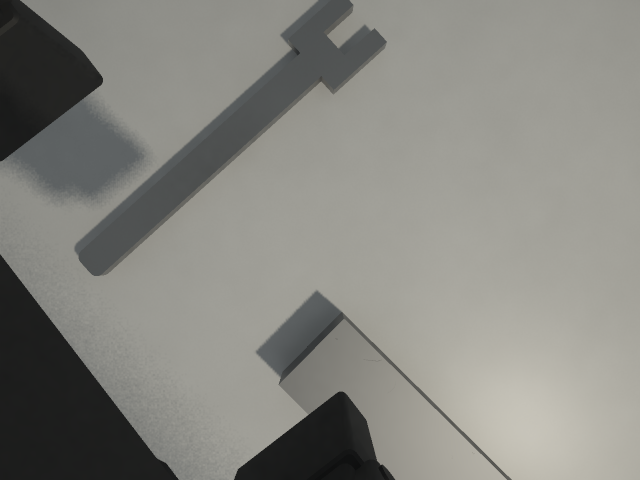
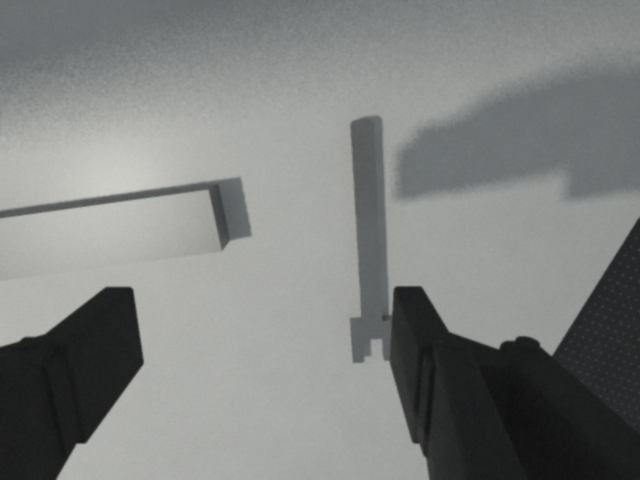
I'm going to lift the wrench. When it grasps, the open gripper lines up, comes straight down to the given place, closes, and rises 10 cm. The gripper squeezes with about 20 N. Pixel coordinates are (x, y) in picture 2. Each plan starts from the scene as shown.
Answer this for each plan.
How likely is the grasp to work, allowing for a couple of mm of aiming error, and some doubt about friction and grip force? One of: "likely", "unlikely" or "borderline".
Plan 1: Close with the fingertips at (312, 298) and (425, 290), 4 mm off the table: likely
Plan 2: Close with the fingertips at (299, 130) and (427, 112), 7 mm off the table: borderline
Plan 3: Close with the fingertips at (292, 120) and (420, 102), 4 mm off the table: likely
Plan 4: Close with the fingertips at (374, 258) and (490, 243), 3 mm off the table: unlikely
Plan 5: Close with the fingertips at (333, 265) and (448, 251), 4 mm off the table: likely
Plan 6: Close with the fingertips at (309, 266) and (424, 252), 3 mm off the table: likely
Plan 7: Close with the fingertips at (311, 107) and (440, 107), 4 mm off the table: likely
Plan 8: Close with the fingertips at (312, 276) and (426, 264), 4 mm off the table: likely
